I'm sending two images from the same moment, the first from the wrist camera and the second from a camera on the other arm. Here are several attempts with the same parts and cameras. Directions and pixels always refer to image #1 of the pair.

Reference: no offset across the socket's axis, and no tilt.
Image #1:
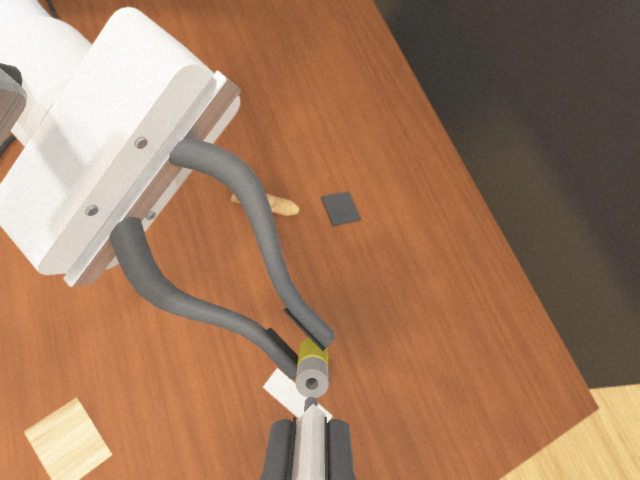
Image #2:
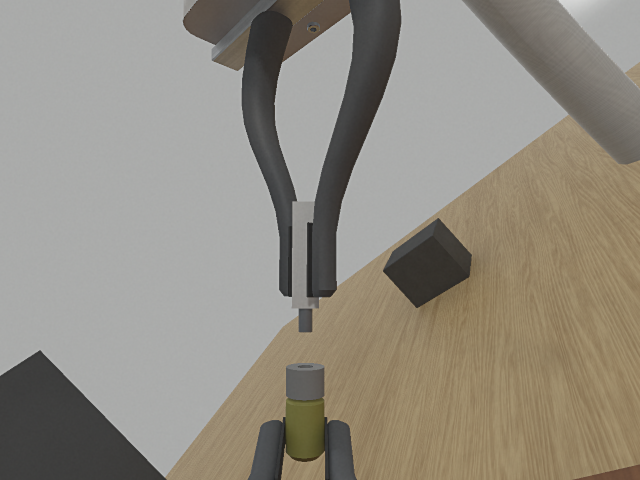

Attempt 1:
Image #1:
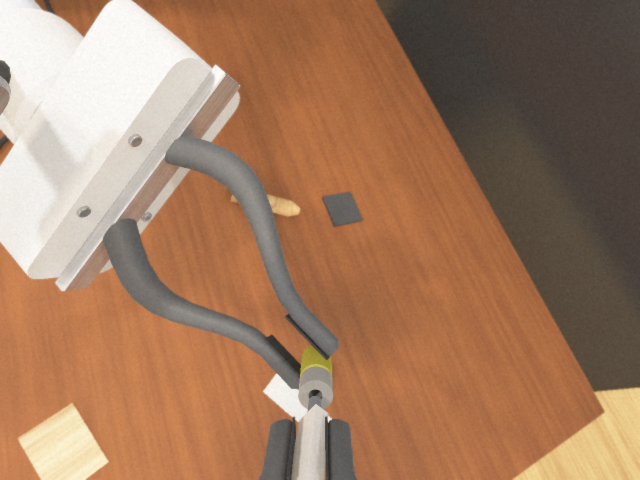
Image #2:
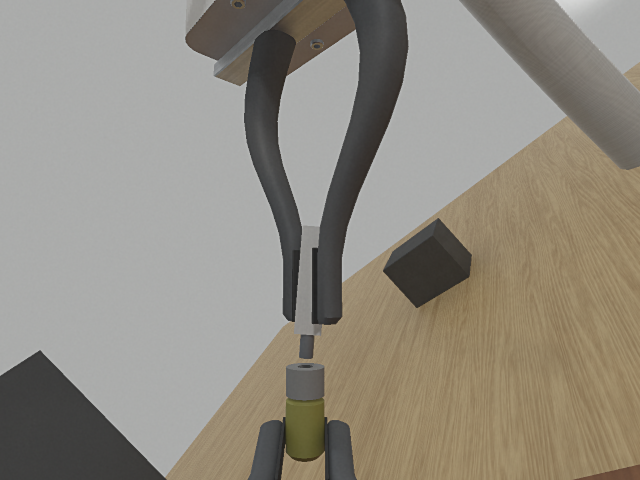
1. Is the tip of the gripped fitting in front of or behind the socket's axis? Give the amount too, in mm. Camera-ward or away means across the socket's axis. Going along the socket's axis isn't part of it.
Behind, 0.2 mm
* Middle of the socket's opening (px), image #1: (315, 395)

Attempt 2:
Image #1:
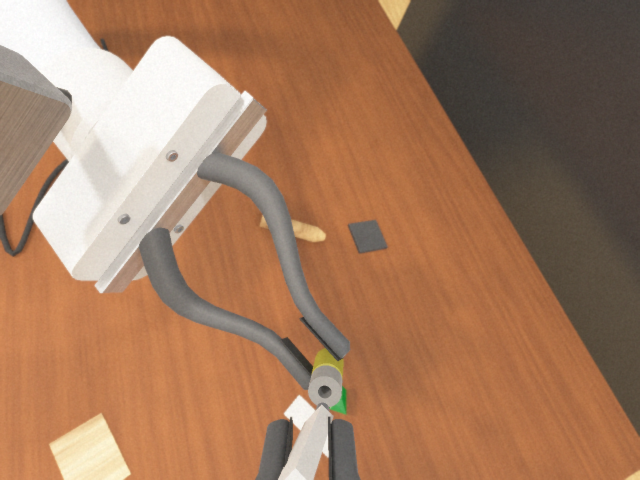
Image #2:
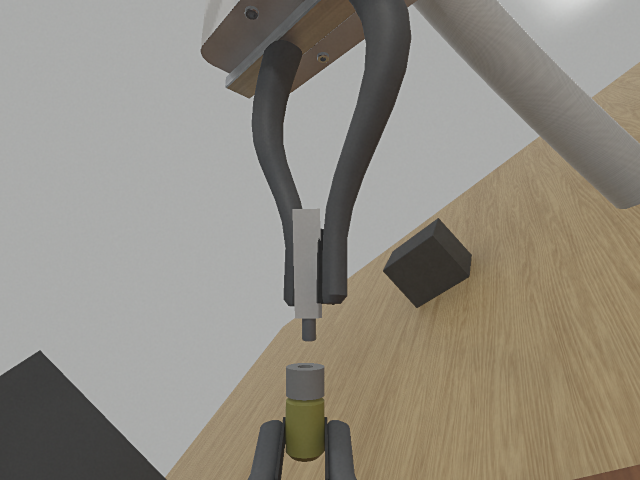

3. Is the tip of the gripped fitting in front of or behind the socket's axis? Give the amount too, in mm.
Behind, 1.4 mm

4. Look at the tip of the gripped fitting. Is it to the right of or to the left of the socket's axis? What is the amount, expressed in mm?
Right, 0.2 mm
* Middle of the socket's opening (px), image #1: (324, 392)
